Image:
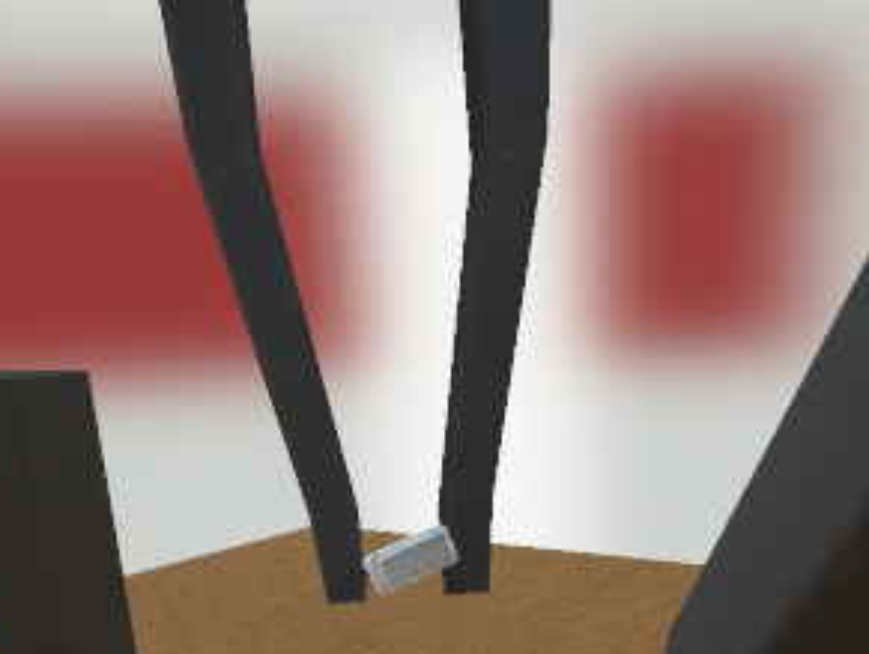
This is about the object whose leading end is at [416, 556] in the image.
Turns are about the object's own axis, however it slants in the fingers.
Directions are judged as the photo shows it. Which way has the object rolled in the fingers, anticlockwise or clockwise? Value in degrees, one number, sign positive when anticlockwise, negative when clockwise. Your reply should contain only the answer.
20

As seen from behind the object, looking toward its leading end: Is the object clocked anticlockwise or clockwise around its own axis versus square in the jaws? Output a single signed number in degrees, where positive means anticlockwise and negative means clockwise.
-20
